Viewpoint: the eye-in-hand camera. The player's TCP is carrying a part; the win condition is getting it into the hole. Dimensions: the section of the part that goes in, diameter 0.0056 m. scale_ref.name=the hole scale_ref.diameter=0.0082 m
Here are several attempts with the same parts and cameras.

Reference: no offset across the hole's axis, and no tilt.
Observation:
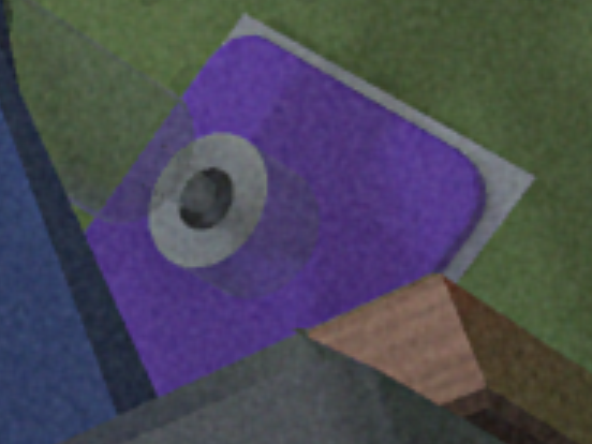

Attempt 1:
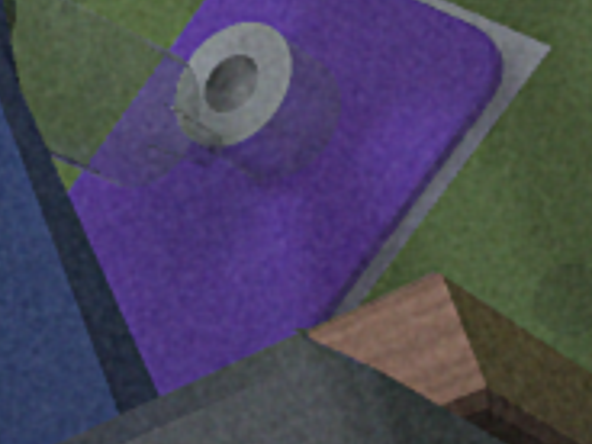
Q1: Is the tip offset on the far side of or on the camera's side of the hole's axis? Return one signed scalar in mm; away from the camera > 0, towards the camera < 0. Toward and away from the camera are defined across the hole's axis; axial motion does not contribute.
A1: -3.6
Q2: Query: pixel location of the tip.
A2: x=208, y=148
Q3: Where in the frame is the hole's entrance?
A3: x=230, y=83
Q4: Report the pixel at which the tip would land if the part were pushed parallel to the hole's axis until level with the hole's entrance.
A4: x=210, y=149
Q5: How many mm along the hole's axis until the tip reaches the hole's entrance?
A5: 0.4 mm

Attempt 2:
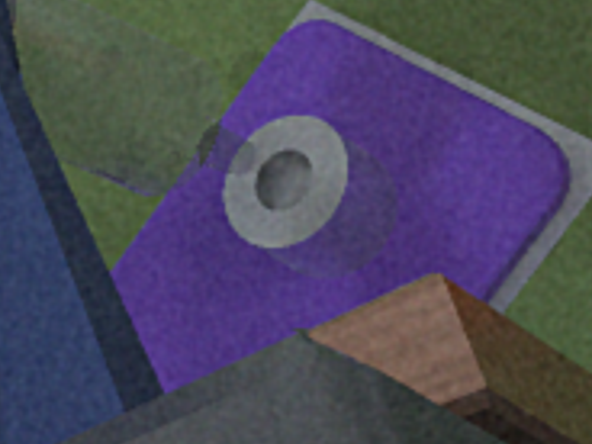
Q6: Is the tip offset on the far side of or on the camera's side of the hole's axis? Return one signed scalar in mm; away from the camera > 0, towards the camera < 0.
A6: -0.9
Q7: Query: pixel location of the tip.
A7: x=241, y=158
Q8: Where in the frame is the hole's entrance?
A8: x=283, y=180
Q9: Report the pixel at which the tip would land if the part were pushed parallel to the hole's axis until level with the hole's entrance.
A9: x=285, y=186
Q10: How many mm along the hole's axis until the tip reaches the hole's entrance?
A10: 8.4 mm

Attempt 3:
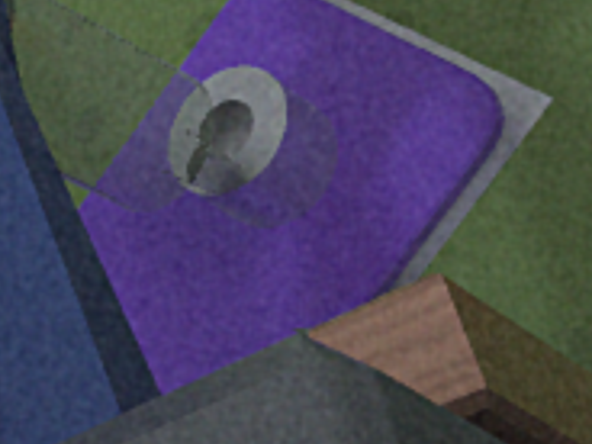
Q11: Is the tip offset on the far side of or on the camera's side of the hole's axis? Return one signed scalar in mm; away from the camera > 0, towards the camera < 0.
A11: -5.6
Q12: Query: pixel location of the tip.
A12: x=229, y=180
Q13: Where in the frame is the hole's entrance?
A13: x=225, y=129
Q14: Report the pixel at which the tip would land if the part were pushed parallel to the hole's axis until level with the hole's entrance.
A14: x=231, y=181
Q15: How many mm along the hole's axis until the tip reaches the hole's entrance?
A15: 0.3 mm

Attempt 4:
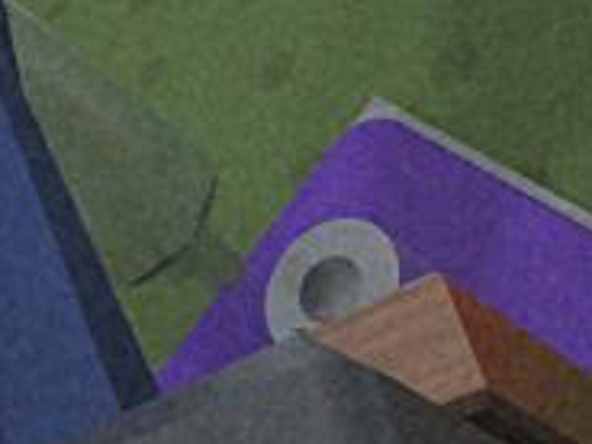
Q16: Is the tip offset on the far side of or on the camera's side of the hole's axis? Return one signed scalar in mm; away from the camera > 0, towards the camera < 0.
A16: 0.1
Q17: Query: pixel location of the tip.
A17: x=239, y=282
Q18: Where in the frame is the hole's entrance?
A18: x=329, y=288
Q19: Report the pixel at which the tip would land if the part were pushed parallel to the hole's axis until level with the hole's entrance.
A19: x=303, y=326
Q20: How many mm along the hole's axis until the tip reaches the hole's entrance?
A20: 10.4 mm

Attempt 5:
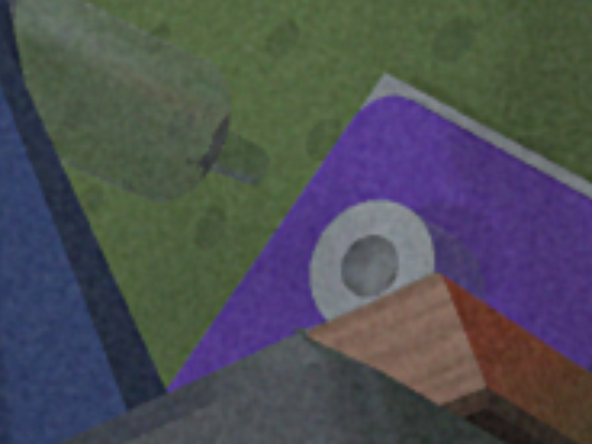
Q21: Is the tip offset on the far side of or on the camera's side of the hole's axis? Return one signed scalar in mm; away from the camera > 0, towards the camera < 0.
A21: -1.0
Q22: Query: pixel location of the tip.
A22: x=255, y=165
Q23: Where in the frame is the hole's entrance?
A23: x=369, y=266
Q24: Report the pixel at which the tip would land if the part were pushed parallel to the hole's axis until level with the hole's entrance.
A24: x=389, y=243
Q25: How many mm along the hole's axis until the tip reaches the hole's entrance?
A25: 25.0 mm

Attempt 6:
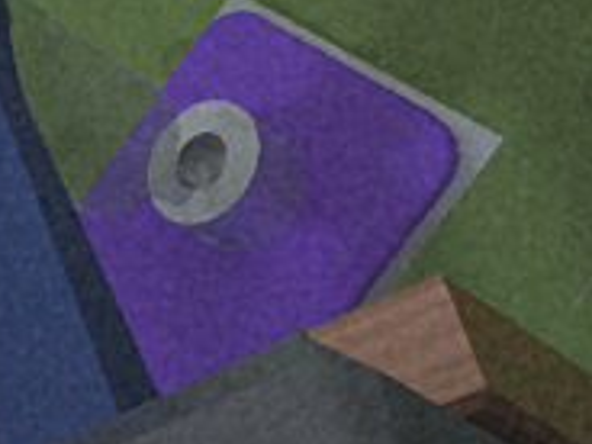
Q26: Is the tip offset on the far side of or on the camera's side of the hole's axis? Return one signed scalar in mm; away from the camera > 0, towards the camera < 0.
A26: -6.4
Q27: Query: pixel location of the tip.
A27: x=179, y=189
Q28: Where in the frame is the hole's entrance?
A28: x=201, y=160
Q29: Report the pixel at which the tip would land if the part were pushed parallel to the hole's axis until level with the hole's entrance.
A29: x=214, y=211
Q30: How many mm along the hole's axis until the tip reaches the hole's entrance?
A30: 7.0 mm

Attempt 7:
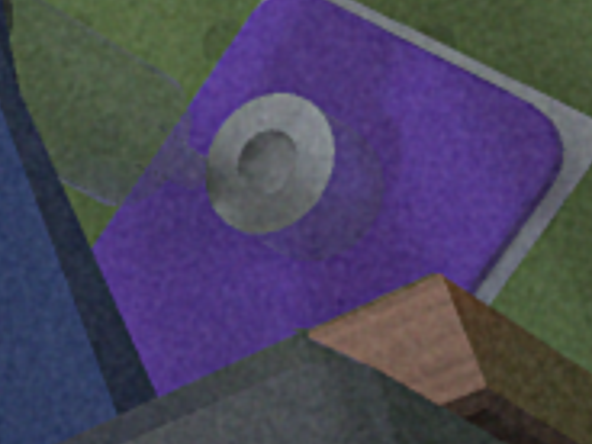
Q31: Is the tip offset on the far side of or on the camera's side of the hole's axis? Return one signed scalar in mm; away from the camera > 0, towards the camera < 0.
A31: 7.8
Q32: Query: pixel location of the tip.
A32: x=195, y=172
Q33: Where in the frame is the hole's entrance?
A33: x=266, y=161
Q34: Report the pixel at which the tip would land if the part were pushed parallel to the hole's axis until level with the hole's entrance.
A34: x=199, y=174
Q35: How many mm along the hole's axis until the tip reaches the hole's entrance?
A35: 0.9 mm
